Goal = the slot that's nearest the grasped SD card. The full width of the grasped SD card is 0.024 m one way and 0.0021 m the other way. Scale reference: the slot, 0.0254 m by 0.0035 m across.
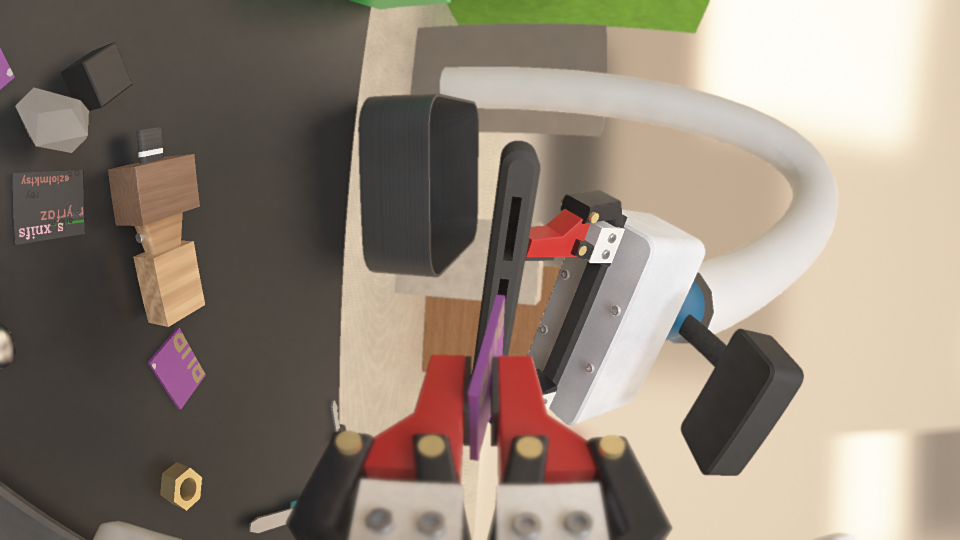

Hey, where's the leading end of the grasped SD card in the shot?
(499, 331)

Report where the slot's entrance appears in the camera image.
(512, 229)

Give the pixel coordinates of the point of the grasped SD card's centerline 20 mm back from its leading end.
(484, 389)

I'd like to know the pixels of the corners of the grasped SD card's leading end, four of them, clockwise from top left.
(496, 294), (505, 295), (502, 364), (494, 363)

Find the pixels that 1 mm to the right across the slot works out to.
2.8

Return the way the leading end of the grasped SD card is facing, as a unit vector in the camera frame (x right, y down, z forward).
[0.20, -0.57, 0.80]

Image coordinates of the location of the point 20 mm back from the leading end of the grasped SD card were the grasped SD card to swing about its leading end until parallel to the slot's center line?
(501, 384)

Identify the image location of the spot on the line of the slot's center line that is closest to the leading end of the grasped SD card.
(521, 325)

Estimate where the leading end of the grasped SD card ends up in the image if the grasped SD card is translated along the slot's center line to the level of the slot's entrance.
(496, 234)

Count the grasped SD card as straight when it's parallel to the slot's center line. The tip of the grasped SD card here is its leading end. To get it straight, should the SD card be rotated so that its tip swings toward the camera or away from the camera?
Away from the camera

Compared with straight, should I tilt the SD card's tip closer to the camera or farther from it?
Farther from the camera.

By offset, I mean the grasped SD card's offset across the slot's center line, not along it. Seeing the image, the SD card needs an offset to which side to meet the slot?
The right

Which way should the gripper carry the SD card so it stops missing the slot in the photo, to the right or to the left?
It should carry it to the right.

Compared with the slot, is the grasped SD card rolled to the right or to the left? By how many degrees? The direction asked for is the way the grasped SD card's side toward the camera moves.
5° left

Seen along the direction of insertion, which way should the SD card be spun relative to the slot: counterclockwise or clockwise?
It should be spun clockwise.

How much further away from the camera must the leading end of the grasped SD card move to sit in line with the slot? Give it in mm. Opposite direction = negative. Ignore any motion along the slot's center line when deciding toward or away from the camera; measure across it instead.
-1.5

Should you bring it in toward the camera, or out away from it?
In toward the camera

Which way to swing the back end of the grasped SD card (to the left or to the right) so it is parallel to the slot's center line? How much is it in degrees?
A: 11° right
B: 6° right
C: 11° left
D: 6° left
A

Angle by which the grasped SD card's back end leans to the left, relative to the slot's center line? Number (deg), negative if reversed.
11
